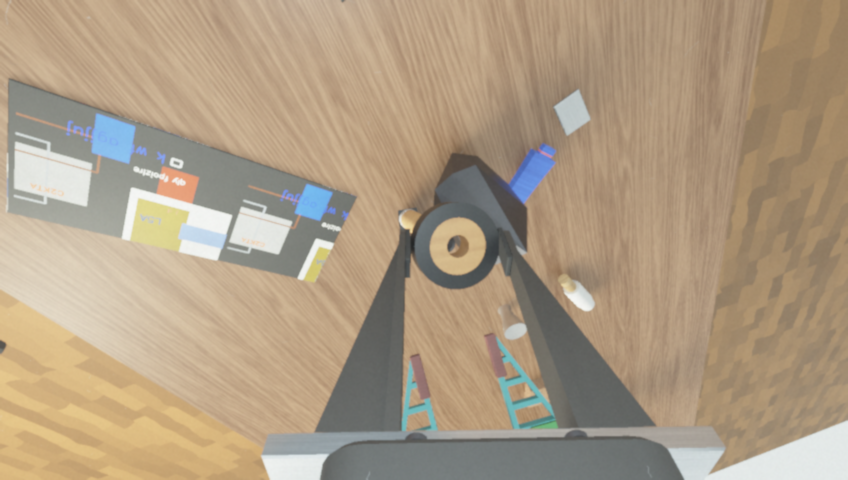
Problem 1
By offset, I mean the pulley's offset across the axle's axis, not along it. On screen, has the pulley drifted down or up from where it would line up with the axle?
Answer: Up
